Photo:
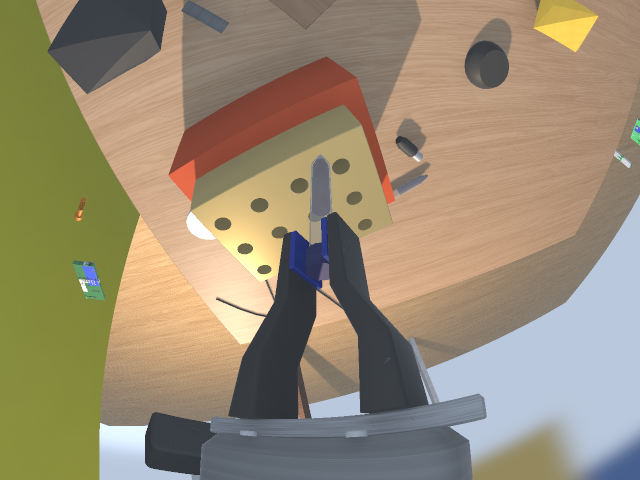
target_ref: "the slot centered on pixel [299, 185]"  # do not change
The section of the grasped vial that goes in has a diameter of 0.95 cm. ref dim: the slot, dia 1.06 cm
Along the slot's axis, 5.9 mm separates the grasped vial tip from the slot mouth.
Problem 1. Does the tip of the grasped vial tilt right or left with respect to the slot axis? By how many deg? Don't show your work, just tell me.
Right, 14°

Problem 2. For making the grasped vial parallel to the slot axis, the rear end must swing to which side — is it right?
Yes

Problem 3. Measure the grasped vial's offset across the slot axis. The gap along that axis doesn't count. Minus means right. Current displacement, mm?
-16 mm

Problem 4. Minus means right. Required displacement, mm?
16 mm

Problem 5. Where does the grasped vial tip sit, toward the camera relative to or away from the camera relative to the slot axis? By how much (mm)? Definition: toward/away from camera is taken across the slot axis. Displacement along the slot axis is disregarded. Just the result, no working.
Toward, 17 mm

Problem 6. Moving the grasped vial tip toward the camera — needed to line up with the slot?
No

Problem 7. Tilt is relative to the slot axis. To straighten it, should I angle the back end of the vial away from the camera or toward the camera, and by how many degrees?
Toward the camera, 2 degrees

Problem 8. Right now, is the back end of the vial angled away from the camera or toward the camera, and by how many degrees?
Away from the camera, 2 degrees

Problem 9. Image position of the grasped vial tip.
[320, 156]

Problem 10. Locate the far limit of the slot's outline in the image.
[302, 192]

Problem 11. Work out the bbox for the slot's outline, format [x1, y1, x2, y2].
[290, 178, 308, 193]

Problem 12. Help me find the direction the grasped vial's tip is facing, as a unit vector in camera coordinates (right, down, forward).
[0.00, -0.79, 0.62]

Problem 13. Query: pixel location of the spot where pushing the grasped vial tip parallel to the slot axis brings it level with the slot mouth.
[317, 151]
